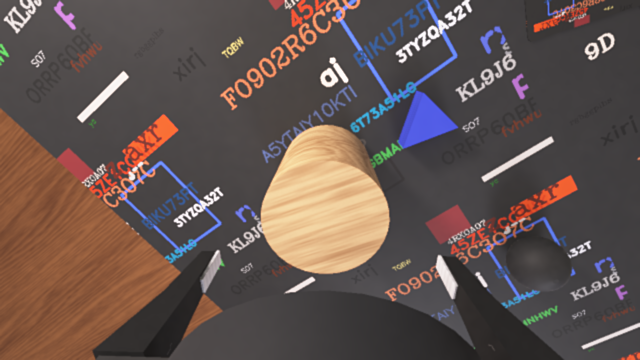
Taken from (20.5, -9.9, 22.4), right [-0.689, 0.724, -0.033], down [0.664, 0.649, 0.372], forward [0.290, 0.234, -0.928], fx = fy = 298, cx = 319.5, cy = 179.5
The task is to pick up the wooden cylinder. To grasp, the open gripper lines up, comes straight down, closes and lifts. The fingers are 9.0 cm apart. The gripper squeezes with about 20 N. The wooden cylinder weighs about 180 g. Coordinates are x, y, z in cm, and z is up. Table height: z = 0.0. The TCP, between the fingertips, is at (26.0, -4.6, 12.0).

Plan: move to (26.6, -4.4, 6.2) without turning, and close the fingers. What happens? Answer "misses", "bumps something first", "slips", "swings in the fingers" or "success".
success

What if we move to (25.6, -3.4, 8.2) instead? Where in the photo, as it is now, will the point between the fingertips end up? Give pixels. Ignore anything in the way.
(350, 222)

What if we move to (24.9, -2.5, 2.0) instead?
(360, 182)

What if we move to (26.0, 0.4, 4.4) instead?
(380, 233)

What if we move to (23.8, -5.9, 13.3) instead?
(346, 221)

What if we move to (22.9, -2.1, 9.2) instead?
(408, 216)

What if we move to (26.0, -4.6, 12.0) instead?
(329, 259)

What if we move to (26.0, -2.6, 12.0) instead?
(362, 287)
